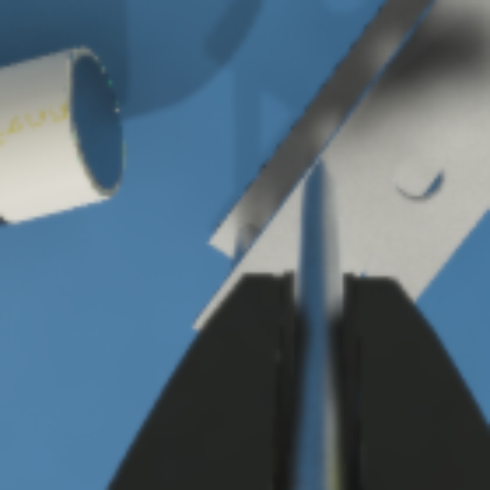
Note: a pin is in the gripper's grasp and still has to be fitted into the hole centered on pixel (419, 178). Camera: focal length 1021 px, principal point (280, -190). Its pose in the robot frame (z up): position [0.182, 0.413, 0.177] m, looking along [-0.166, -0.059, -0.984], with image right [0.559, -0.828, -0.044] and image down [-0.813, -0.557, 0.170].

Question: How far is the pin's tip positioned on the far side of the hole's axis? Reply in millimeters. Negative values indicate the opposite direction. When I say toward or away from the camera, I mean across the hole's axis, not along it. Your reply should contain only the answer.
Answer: -4.7
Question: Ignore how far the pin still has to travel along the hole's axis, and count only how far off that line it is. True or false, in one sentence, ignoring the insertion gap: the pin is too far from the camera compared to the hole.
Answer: False, it is not too far from the camera.
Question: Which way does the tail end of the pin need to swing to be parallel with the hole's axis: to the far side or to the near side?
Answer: Near side
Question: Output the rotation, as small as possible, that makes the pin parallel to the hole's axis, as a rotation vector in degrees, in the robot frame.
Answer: [-1, 1, 0]
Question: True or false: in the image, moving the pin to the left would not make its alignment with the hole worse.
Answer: False
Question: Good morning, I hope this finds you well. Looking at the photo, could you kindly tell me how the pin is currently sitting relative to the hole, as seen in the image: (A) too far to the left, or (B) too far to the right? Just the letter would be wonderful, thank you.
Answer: A
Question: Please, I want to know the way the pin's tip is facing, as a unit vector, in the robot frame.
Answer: [0.02, 0.01, -1.00]
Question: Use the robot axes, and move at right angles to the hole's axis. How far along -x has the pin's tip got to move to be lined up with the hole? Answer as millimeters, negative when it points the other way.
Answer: -6.1
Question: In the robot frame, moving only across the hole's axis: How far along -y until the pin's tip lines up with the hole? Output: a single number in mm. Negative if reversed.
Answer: 14.9
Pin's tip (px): (320, 160)
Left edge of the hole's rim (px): (394, 180)
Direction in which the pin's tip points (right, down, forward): [0.04, -0.20, 0.98]
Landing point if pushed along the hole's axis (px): (320, 157)
